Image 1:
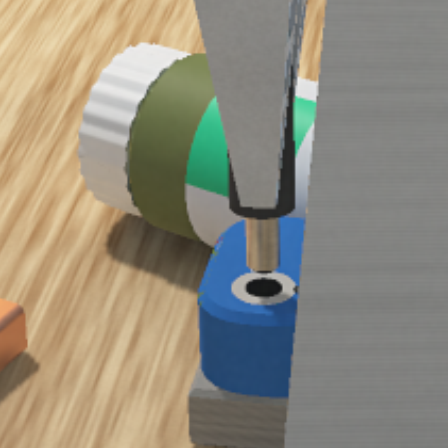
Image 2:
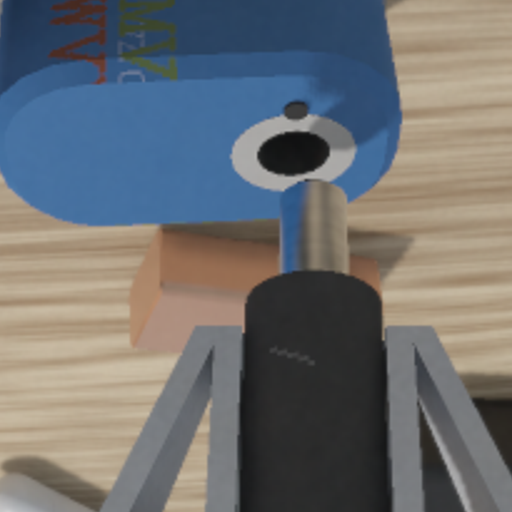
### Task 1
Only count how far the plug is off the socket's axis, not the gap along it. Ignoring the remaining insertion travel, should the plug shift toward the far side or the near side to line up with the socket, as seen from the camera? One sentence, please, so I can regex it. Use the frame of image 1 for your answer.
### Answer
It should shift toward the far side.

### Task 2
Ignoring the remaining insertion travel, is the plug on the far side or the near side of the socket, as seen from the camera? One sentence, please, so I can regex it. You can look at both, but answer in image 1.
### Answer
It is on the near side.

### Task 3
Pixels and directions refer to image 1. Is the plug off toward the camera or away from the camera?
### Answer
toward the camera

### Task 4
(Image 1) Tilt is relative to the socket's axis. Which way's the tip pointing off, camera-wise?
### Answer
Toward the camera.

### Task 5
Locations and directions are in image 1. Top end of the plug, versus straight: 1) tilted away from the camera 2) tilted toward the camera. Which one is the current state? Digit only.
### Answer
1

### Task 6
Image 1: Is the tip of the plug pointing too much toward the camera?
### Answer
Yes
